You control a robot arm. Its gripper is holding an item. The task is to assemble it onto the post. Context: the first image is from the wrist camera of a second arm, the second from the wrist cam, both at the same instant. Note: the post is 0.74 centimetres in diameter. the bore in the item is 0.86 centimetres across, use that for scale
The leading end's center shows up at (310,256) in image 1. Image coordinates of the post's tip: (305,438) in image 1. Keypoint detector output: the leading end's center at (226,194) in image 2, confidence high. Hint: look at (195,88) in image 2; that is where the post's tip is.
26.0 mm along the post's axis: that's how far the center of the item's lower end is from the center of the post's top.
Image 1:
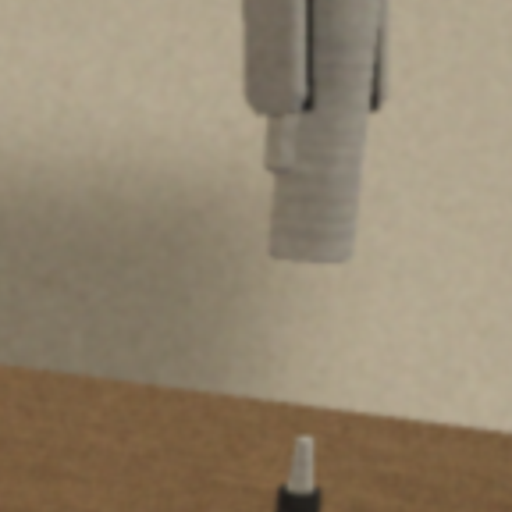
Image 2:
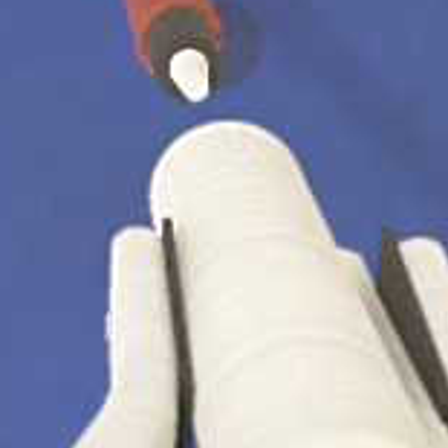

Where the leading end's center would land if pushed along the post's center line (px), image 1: (292,436)
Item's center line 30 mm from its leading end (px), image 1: (332,29)
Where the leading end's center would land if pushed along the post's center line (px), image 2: (198,110)
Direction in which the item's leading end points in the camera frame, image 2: [0.03, -0.22, 0.97]
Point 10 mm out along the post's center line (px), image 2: (205,116)
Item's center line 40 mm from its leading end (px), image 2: (295,401)
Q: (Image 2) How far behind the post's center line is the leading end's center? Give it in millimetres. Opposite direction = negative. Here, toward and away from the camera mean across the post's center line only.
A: 2
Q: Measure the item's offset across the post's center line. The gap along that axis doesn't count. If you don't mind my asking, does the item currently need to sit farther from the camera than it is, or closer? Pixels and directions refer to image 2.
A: closer
